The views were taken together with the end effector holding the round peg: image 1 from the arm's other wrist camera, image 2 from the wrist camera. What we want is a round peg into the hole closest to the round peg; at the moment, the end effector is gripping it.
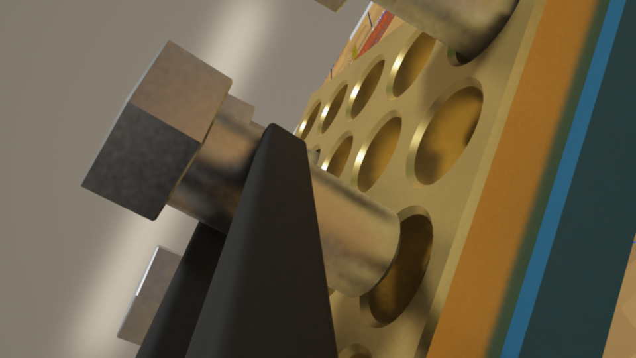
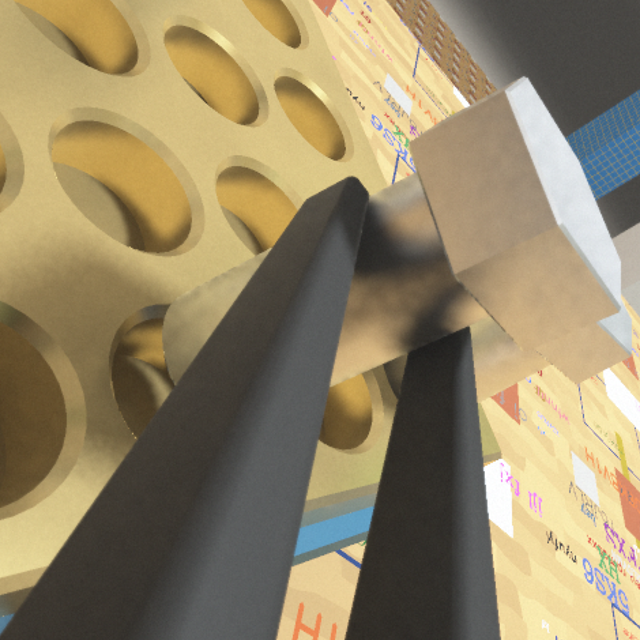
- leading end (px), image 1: (374, 255)
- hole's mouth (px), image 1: (393, 264)
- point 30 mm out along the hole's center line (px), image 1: (282, 215)
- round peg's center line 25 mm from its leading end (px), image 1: (289, 208)
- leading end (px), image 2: (210, 361)
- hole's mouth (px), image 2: (196, 388)
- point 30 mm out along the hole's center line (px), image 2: (331, 301)
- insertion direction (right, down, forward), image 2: [-0.81, 0.49, 0.33]
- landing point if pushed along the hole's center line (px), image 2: (193, 372)
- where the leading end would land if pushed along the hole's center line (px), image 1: (388, 261)
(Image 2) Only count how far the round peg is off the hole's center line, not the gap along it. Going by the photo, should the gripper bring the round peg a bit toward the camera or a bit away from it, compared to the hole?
A bit toward the camera, 1.5 mm.
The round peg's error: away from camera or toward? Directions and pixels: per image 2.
Away from the camera.
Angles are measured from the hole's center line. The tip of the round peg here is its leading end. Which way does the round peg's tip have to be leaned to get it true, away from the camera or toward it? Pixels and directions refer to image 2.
Away
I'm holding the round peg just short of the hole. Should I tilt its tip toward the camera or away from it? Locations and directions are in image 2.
Away from the camera.
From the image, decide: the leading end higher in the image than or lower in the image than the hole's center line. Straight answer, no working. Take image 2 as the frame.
higher
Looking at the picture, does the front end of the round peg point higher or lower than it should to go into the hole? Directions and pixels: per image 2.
higher
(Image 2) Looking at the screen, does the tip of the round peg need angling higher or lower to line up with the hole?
Lower
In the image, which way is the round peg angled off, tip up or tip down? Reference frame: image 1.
Tip down
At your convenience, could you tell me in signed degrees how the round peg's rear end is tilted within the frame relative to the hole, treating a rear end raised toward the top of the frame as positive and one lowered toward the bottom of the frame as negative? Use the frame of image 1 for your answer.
+5°
